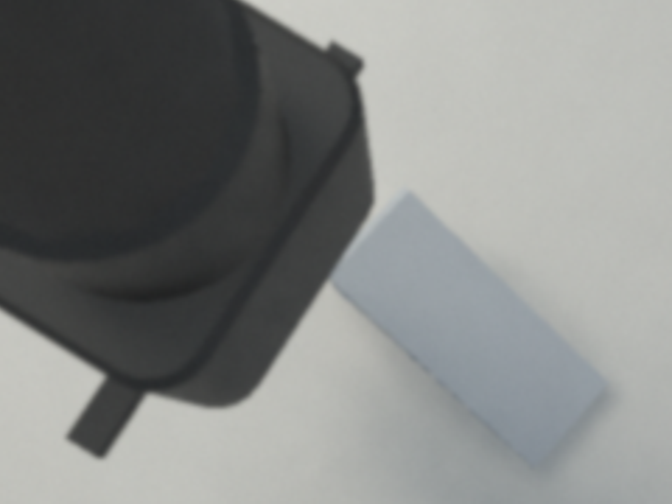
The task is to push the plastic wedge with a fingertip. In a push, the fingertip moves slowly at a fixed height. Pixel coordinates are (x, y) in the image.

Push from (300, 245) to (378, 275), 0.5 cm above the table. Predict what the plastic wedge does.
It slides along with almost no turn.
